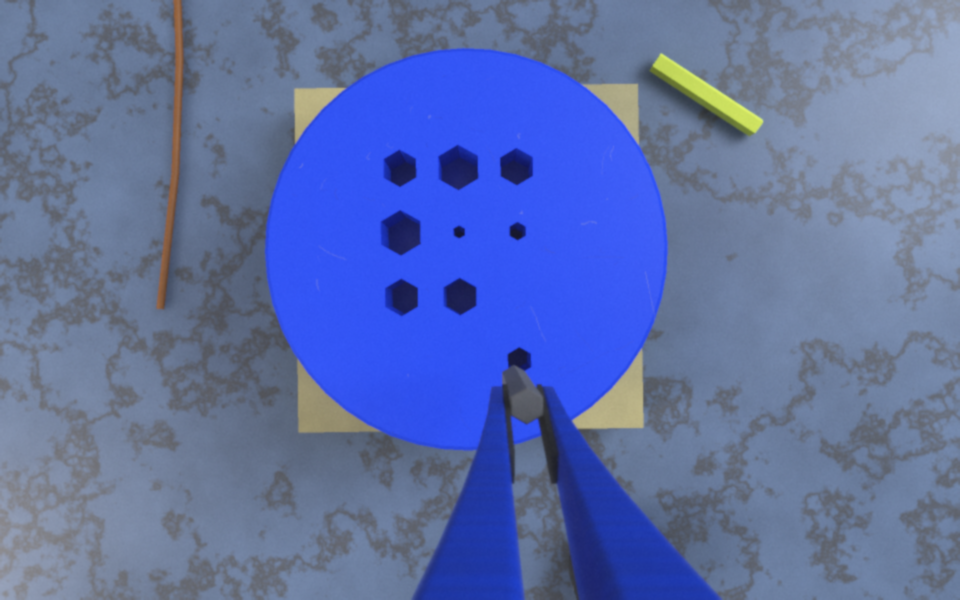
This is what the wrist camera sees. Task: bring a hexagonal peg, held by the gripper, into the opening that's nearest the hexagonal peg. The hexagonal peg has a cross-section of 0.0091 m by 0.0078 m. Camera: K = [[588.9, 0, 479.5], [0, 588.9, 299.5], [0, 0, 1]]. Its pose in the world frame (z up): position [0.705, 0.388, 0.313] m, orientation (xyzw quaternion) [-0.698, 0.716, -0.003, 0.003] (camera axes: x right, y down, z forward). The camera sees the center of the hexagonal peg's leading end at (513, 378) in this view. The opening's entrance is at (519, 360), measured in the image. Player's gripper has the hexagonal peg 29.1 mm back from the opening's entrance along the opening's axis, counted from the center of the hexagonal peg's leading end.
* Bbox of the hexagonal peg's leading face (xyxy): [502, 365, 525, 390]
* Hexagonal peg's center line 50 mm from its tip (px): (525, 402)
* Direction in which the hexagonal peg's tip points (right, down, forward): [0.00, 0.01, 1.00]
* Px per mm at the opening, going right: 2.6
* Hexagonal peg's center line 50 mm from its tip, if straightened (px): (525, 402)
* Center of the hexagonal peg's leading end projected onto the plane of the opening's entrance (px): (509, 368)

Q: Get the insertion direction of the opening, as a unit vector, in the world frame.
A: [0.00, 0.00, -1.00]

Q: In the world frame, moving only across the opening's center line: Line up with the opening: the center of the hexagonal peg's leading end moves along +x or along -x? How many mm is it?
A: +x, 3.1 mm

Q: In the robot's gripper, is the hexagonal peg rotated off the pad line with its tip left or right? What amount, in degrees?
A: 0 degrees

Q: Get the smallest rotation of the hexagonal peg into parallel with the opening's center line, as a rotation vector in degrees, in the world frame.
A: [0, 0, 0]

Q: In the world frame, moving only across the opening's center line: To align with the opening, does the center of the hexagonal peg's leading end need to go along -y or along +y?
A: -y

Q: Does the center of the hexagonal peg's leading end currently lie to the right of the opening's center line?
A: No

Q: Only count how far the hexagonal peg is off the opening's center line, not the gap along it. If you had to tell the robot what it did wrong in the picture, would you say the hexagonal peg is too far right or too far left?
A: I'd say it's too far left.

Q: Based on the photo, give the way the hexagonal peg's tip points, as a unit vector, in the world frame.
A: [0.00, 0.00, -1.00]

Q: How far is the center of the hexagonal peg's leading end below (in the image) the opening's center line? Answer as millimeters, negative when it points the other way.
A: 3.2
